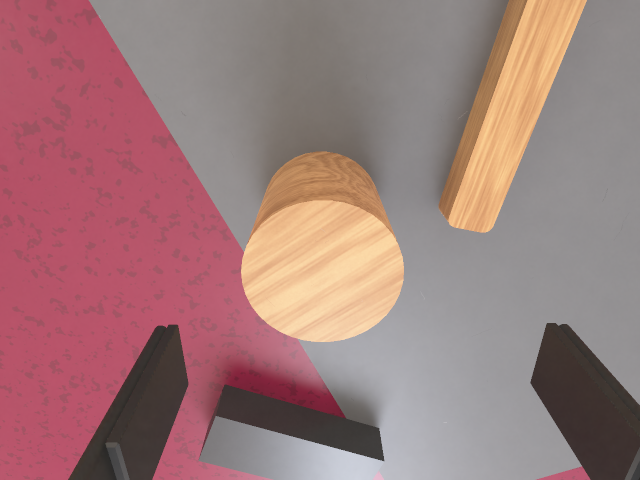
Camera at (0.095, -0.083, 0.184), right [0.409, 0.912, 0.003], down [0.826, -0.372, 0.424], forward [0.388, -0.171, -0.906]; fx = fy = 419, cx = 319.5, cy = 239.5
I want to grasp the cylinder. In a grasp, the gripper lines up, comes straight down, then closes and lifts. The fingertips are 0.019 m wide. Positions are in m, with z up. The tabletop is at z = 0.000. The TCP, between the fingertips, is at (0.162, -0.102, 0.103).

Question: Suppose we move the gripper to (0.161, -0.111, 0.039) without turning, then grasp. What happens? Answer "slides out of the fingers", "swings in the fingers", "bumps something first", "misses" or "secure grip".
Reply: secure grip

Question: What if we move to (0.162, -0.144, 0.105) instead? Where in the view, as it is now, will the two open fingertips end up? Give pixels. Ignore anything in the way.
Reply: (40, 413) and (374, 411)

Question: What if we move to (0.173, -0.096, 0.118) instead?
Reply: (213, 428) and (604, 427)
